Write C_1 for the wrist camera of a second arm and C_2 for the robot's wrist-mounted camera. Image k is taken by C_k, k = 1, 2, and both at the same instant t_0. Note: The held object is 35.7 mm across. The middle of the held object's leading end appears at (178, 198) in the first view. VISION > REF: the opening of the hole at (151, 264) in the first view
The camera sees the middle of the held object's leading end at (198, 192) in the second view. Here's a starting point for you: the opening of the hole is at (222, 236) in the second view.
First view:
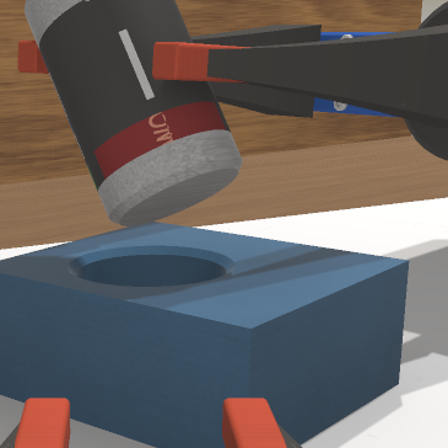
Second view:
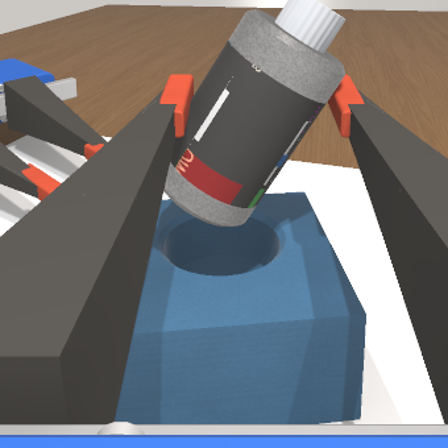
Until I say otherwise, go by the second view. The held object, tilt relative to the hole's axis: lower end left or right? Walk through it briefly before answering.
Lower end at (198, 192)
50 mm back along its center line: (281, 64)
If it were straight, that would be at (195, 40)
The difference has a component of 85.8 px right
At about 3.26 px/mm, that's 85.8 / 3.26 = 26.3 mm
Its back end leans asin(26.3 / 50) = 32° that way, so its lower end points left
Answer: Left
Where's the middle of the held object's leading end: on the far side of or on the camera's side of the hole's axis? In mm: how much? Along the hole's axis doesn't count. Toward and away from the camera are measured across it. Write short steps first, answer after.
The second view: lower end at (198, 192), hole at (222, 236)
The first view: lower end at (178, 198), hole at (151, 264)
Let g be the gap along the axis, d the offset away from the second view's camera, and s the offset to the right in the second view
s ≈ -7.6 mm
In the second view it looks 13.9 mm out along the axis: 0.86 g + 0.51 d + 0.01 s = 13.9
In the first view it looks 16.1 mm out along the axis: 0.97 g - 0.18 d + 0.16 s = 16.1
Solving: g = 17.5 mm, d = -2.1 mm
Answer: 2.1 mm to the camera's side
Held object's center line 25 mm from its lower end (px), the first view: (140, 106)
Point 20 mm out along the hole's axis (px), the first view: (150, 186)
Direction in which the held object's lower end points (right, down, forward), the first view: [0.38, 0.92, -0.07]
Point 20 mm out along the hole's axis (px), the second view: (221, 181)
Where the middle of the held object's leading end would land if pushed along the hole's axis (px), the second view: (199, 241)
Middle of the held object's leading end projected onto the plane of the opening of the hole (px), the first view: (178, 267)
